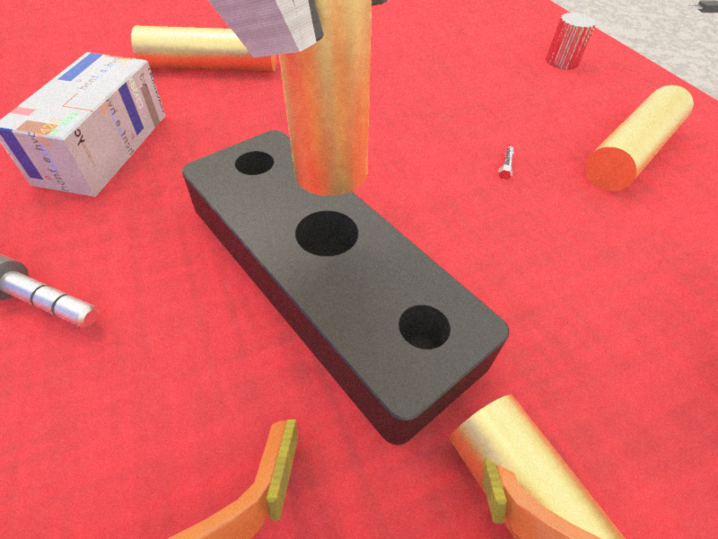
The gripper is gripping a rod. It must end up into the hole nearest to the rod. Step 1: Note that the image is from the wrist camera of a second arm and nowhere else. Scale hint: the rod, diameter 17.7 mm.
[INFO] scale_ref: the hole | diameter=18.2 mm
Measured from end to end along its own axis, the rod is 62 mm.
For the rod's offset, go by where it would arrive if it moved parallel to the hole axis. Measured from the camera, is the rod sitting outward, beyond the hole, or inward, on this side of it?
Inward
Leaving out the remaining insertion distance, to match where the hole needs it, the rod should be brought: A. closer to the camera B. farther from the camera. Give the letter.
B
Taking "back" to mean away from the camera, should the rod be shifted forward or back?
back
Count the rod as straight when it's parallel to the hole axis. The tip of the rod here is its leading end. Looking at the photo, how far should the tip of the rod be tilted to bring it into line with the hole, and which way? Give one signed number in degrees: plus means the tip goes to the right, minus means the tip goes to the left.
-2°
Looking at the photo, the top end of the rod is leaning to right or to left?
left
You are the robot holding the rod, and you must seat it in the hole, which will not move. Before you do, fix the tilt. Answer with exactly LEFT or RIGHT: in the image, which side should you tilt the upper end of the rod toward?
RIGHT
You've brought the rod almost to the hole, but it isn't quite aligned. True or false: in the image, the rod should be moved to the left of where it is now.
True
